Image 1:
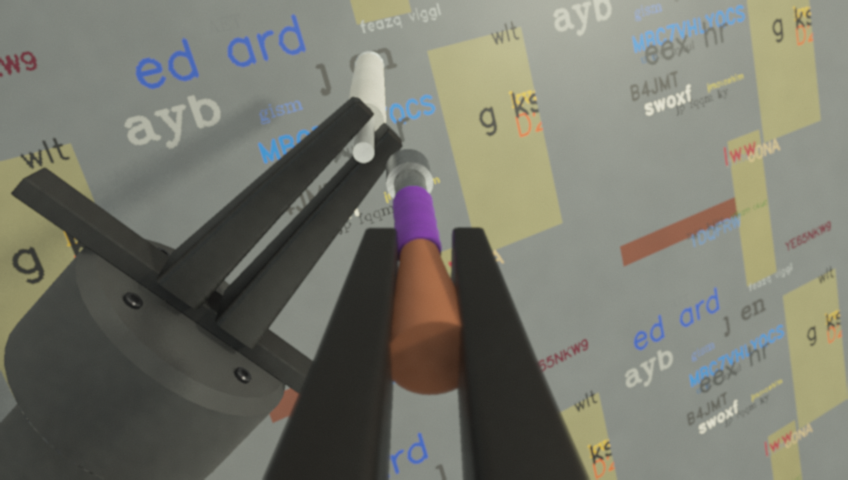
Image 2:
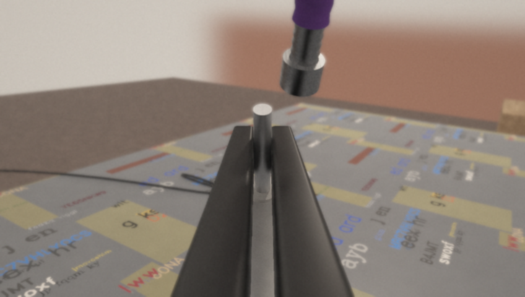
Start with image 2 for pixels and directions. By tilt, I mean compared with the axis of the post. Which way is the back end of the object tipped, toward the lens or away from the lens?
Toward the lens
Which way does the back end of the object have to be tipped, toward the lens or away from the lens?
Away from the lens
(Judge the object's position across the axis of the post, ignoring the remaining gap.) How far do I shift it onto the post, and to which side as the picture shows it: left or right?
9.5 mm to the left
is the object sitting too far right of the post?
yes
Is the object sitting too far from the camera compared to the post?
Yes
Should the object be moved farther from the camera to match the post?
No
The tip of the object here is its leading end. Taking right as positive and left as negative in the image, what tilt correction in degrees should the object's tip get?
5°
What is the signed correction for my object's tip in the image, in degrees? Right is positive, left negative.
5°
